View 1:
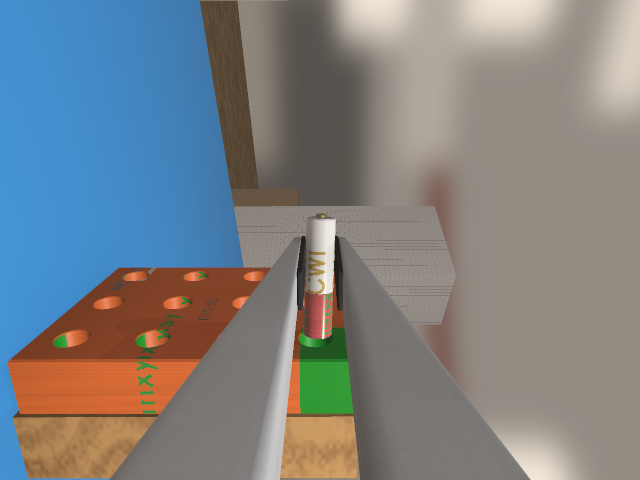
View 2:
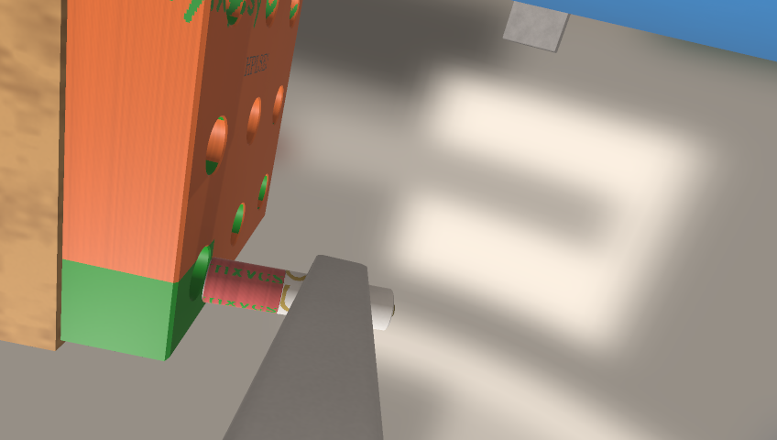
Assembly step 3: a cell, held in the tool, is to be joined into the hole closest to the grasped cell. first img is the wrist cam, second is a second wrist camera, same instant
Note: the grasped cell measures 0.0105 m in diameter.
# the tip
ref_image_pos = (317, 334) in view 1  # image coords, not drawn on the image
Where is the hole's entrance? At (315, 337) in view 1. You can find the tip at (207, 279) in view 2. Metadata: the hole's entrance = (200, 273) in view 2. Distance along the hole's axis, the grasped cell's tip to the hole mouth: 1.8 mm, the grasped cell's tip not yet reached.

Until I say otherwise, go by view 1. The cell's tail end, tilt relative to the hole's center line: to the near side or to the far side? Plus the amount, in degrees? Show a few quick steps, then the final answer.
If it were straight, the cell would be seen about 60° from end-on
It's seen about 69° from end-on
Its tail end leans 69 - 60 = 9° to the far side, so its tip points to the near side
Answer: far side, 9 degrees

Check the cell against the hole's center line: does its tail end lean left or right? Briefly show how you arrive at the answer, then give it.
Tip at (317, 334)
30 mm back along its center line: (320, 255)
If it were straight, that would be at (317, 259)
The difference has a component of 2.7 px right
At about 2.78 px/mm, that's 2.7 / 2.78 = 1.0 mm
Its tail end leans asin(1.0 / 30) = 2° that way, so its tip points left
Answer: right

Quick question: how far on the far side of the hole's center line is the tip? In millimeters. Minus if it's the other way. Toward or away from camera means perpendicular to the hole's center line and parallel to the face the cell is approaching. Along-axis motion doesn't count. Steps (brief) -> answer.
View 1: tip at (317, 334), hole at (315, 337)
View 2: tip at (207, 279), hole at (200, 273)
Let g be the gap along the axis, d the offset away from view 1's camera, and s the offset to the right in view 1
s ≈ 0.8 mm
In view 1 it looks 1.3 mm out along the axis: 0.86 g + 0.51 d = 1.3
In view 2 it looks 1.0 mm across the axis (down is positive): -0.52 d + 0.85 s = 1.0
Solving: g = 1.9 mm, d = -0.6 mm
Answer: -0.6

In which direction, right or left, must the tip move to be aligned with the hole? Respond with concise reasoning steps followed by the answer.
Tip at (317, 334), hole at (315, 337)
Gap along the axis ≈ 1.8 mm
Pushed straight in, it lands at (317, 338)
Its miss has a component of 2.2 px right
Scale that way ≈ 2.65 px/mm
Offset = 2.2 / 2.65 = 0.8 mm
Answer: left
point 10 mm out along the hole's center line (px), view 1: (315, 313)
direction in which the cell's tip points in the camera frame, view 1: [-0.03, 0.99, 0.16]
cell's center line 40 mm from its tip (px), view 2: (372, 306)
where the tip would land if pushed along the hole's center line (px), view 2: (199, 277)

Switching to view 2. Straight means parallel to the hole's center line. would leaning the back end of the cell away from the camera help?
no
